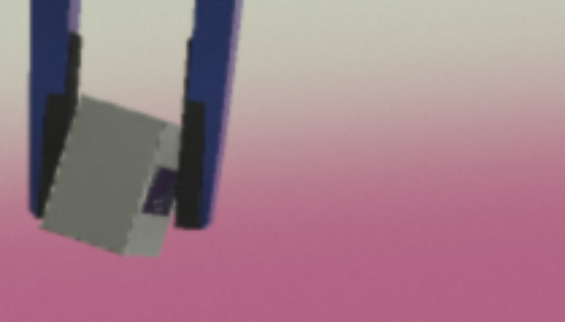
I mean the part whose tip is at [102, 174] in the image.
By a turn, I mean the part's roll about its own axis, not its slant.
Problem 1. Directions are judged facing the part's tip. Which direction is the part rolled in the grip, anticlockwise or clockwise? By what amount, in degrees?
14.1 degrees clockwise
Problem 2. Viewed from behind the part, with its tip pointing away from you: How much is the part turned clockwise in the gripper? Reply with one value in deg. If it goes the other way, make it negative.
-14.1
